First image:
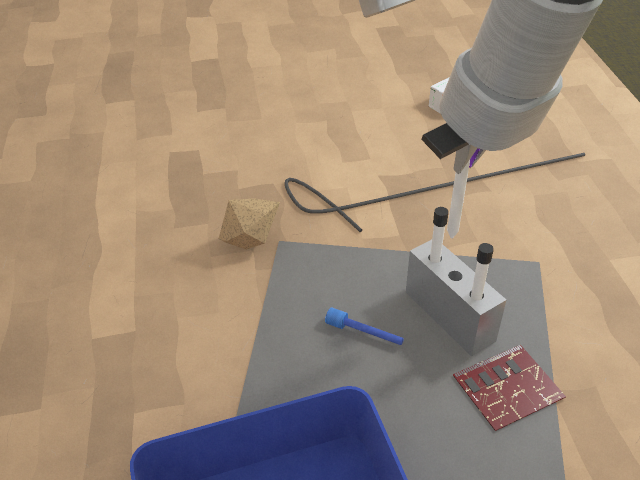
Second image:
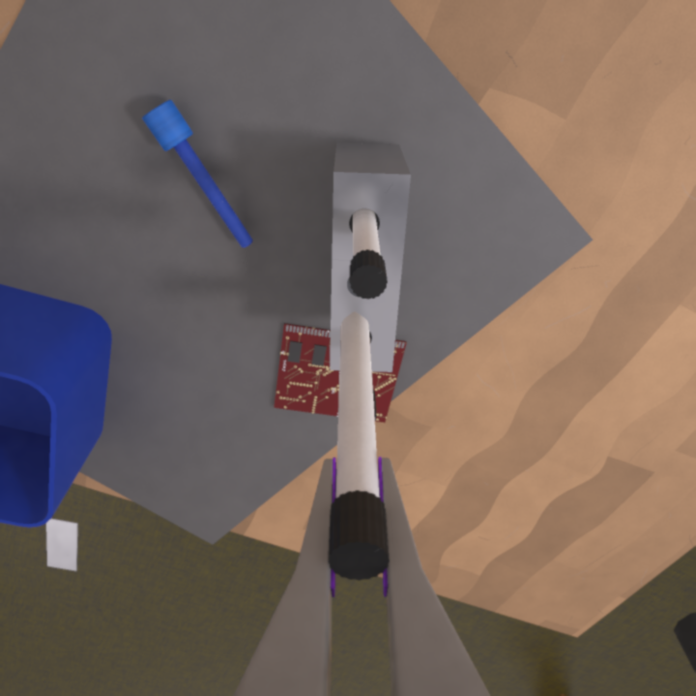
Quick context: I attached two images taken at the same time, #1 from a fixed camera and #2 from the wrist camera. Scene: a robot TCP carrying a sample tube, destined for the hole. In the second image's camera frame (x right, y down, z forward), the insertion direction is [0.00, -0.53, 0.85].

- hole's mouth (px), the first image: [455, 275]
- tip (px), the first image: [451, 237]
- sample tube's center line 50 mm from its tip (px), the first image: [459, 190]
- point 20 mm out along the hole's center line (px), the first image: [458, 259]
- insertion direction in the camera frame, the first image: [0.02, 0.72, 0.69]
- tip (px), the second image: [354, 314]
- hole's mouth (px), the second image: [361, 284]
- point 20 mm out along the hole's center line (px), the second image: [362, 306]
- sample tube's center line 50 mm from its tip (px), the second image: [356, 404]
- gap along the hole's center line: 41.1 mm
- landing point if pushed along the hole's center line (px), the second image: [353, 267]
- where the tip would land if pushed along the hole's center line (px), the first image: [446, 272]
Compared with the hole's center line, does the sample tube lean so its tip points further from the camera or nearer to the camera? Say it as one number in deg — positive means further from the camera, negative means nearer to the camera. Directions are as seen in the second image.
0
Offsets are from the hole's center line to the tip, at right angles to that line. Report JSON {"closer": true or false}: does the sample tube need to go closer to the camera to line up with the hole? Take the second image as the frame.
{"closer": false}
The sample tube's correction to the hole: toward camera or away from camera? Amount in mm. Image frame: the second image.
Away from camera, 7.9 mm.
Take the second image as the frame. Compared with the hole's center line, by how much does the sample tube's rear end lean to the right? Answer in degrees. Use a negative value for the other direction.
0
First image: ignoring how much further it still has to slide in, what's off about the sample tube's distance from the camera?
it's too far
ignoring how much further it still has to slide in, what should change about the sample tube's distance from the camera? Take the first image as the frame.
make it closer
